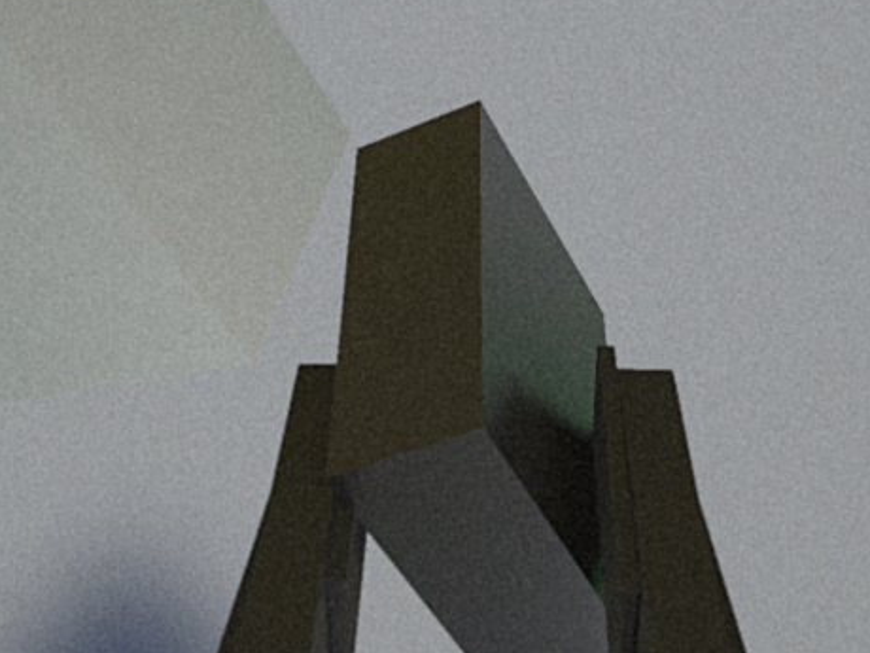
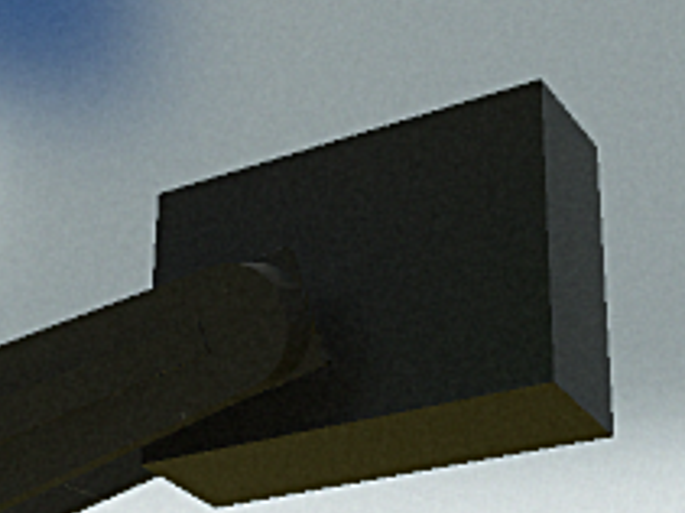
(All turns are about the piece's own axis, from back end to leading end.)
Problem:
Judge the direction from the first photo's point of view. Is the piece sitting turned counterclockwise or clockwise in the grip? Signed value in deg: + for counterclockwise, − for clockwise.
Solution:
26
